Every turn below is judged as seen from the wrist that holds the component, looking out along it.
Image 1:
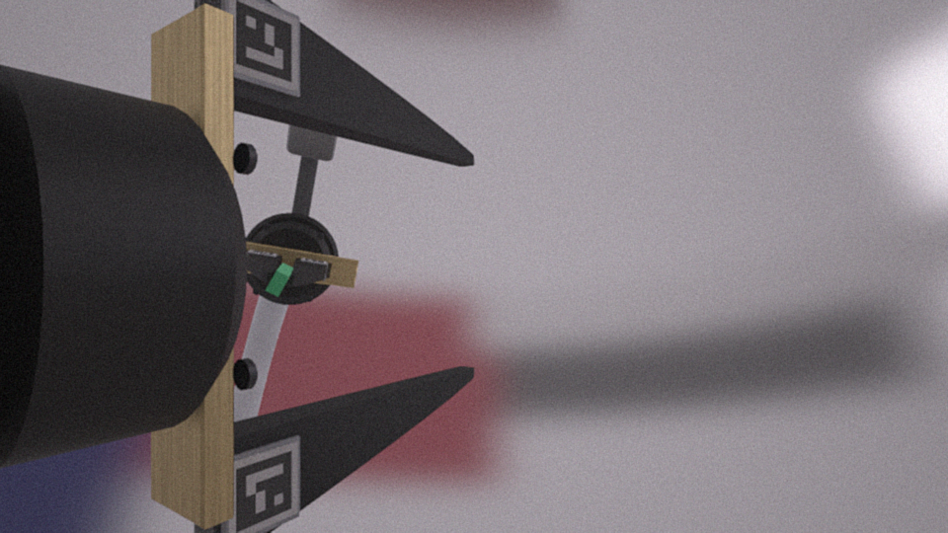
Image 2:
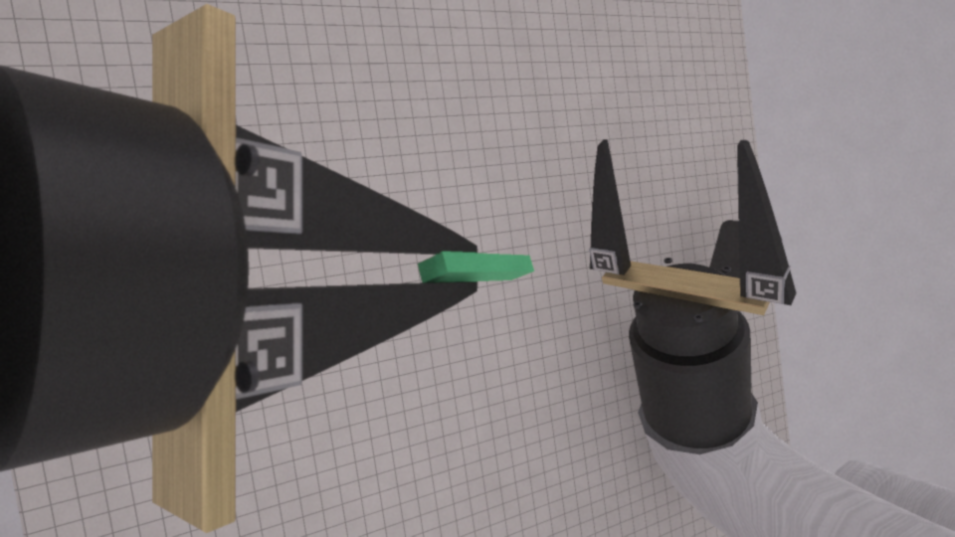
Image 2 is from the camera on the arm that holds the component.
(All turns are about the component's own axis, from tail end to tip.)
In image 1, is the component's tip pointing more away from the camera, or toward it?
Toward
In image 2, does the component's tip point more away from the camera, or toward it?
Away
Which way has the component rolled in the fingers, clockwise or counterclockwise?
Counterclockwise
